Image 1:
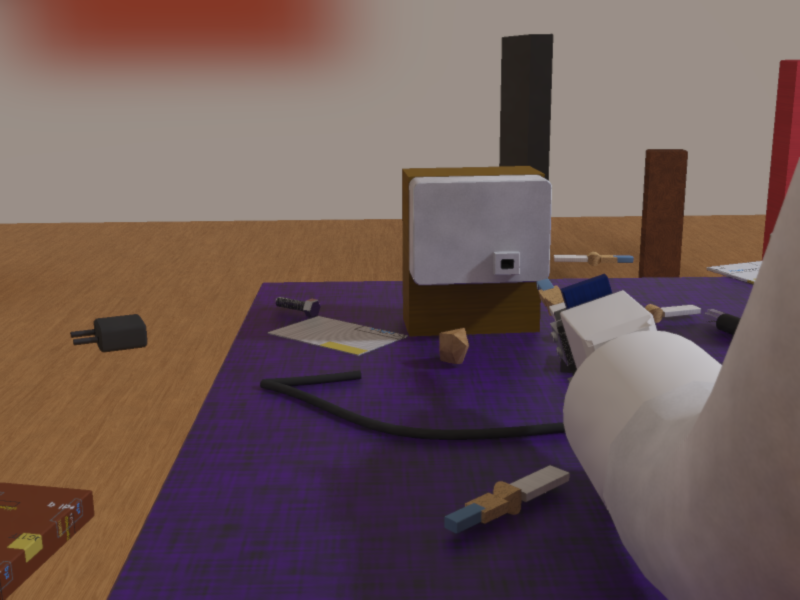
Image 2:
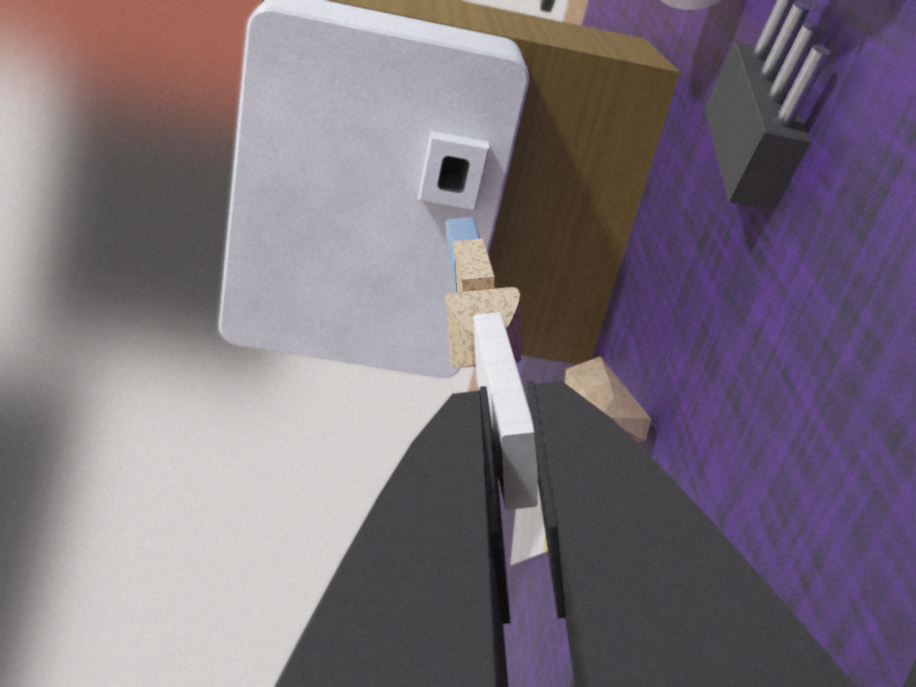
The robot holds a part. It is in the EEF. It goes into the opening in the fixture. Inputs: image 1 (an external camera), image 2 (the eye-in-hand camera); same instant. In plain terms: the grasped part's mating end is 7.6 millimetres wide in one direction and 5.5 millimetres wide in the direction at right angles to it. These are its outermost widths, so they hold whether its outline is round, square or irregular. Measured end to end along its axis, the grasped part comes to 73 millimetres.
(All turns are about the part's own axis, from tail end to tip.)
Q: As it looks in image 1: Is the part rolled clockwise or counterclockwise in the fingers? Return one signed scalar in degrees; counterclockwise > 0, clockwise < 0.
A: -3.9
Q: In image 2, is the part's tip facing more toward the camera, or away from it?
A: away
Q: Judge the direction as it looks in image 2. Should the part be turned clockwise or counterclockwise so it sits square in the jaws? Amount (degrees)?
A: 3.9° counterclockwise
